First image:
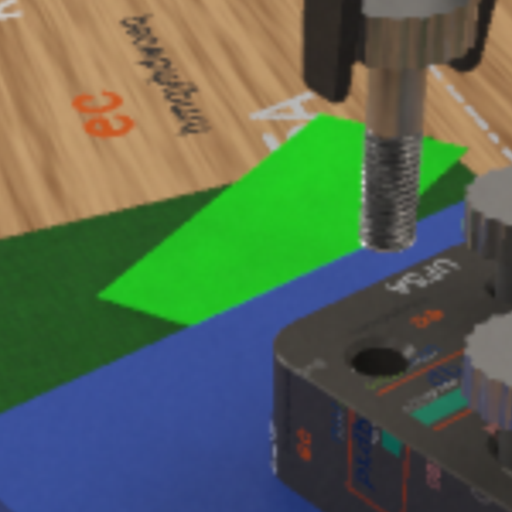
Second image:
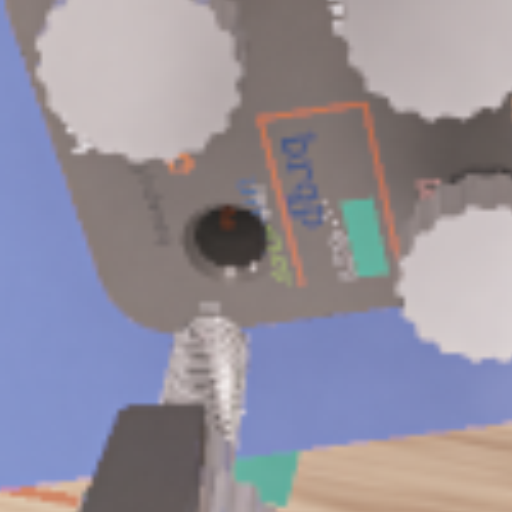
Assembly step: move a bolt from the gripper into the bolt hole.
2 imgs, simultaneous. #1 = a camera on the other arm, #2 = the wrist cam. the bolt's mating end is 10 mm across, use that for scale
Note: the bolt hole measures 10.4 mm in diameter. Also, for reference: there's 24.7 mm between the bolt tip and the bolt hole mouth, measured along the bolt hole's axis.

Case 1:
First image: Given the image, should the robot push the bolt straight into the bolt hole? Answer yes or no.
Yes. It's lined up and straight, so slide it straight in.
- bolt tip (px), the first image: [386, 239]
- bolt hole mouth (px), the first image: [380, 356]
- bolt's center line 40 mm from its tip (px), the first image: [400, 24]
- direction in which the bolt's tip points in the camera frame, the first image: [0.08, 0.77, 0.64]
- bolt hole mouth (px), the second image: [230, 243]
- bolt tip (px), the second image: [211, 345]
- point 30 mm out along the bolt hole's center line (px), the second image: [207, 369]
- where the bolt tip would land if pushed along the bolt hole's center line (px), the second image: [230, 243]
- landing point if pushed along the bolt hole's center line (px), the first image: [380, 356]
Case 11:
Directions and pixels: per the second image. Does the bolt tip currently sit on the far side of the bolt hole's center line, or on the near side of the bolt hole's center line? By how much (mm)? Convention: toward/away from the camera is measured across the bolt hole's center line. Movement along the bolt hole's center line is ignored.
0 mm
